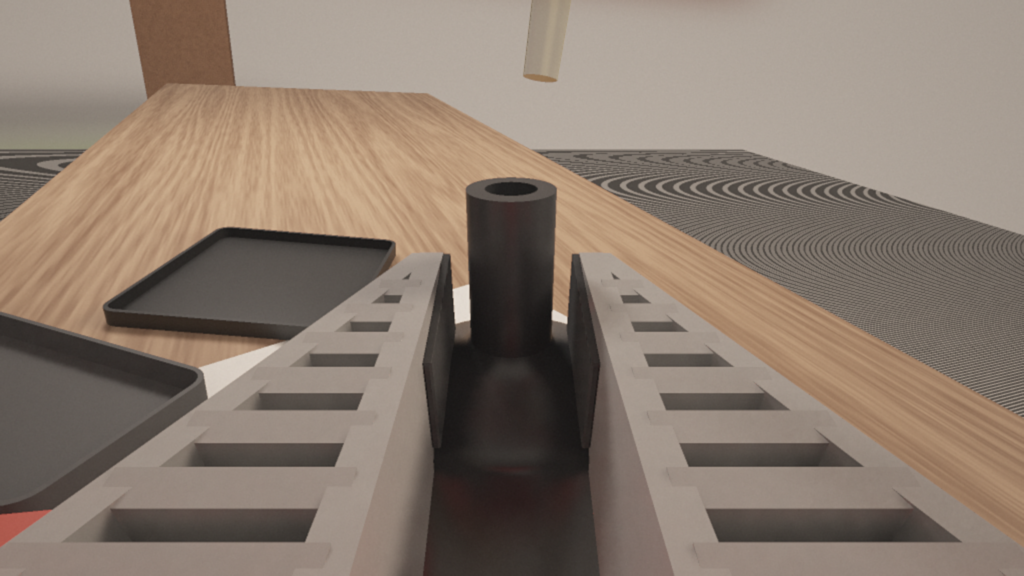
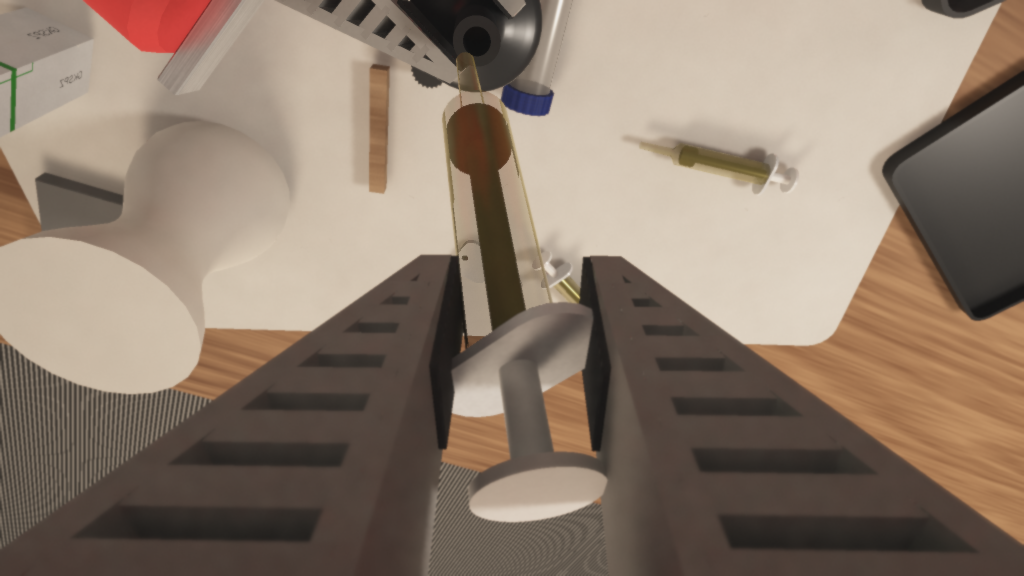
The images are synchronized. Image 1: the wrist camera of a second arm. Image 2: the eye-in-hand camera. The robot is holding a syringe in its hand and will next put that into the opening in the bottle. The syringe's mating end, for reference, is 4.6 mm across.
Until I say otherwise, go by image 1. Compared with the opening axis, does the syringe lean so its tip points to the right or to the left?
left
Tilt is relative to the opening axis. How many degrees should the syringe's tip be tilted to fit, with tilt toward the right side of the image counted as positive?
8°
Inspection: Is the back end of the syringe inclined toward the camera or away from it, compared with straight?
The back end is inclined 15° away from the camera.
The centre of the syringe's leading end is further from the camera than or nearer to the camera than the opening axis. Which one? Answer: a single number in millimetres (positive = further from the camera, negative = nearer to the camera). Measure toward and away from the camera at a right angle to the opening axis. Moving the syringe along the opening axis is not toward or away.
-1
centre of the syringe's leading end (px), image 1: (540, 78)
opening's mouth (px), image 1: (511, 188)
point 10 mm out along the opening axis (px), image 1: (511, 97)
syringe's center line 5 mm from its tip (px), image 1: (547, 28)
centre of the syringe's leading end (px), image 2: (465, 60)
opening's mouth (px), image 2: (476, 41)
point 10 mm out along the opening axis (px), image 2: (477, 50)
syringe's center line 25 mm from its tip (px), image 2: (477, 131)
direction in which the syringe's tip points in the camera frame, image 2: [-0.14, -0.75, 0.65]
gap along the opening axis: 12 mm
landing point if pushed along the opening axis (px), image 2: (465, 49)
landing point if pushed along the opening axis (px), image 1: (537, 189)
